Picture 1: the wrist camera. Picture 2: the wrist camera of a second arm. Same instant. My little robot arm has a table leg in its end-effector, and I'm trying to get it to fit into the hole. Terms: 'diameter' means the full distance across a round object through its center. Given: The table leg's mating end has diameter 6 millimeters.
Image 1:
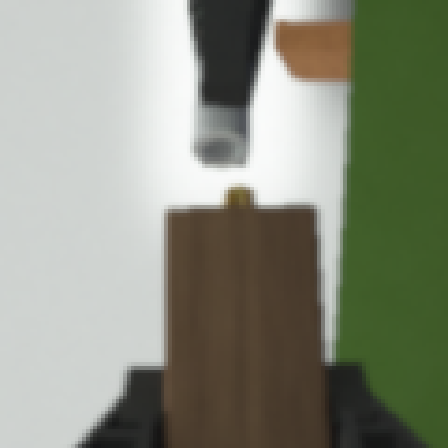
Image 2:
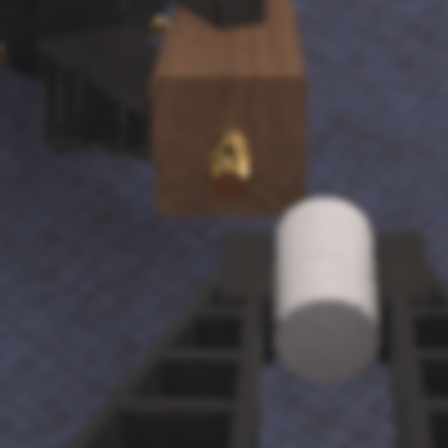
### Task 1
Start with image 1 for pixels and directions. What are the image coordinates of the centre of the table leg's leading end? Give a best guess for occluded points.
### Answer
(239, 194)

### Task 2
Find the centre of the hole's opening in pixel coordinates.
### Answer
(221, 150)

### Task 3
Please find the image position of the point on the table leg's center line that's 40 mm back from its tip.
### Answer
(245, 392)

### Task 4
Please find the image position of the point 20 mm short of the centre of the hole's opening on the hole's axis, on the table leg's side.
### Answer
(219, 230)

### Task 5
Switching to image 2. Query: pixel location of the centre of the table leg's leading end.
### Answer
(228, 183)

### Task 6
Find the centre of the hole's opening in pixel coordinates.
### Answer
(324, 237)

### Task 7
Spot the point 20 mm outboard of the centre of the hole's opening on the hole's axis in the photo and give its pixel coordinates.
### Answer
(322, 169)

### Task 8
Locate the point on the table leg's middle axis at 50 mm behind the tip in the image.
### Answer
(234, 68)

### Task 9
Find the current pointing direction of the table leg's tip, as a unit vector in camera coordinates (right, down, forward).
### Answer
[0.03, 0.34, -0.94]

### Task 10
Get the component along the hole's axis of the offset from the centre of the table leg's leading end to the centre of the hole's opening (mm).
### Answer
23 mm

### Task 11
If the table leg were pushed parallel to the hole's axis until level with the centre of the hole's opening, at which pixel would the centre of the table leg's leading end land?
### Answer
(218, 261)

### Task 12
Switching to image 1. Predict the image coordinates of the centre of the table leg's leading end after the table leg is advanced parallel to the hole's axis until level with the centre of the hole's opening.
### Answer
(240, 102)

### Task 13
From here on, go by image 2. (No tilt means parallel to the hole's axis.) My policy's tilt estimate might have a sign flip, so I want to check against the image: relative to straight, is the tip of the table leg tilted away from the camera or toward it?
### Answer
The tip is tilted toward the camera.

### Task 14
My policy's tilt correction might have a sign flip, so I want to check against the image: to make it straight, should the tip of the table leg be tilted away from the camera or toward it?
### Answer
The tip should be tilted away from the camera.

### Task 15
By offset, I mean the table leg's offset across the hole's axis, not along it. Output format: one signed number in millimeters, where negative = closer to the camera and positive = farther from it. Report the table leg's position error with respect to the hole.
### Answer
4

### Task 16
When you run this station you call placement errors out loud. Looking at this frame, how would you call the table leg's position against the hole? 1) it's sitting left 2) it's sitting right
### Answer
1

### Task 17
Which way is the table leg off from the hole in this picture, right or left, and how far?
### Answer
Left, 14 mm

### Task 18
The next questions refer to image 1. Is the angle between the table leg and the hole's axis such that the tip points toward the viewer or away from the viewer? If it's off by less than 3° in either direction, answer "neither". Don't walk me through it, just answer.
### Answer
neither

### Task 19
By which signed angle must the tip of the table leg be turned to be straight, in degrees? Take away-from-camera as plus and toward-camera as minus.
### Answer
-2°
